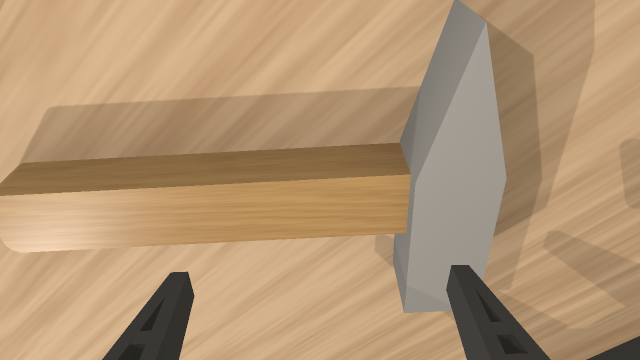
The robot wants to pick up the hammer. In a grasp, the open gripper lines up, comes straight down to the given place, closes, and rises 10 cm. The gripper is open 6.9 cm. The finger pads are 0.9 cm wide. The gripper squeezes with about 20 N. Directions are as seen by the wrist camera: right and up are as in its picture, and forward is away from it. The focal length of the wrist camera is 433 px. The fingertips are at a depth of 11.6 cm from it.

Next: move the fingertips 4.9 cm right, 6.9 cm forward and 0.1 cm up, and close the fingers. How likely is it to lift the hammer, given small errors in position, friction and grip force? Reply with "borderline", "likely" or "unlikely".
likely

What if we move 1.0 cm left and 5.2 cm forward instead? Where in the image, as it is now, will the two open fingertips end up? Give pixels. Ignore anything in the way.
(204, 251) and (382, 247)

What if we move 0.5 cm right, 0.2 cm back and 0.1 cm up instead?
(208, 280) and (469, 274)

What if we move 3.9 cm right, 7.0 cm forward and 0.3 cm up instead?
(329, 238) and (489, 234)
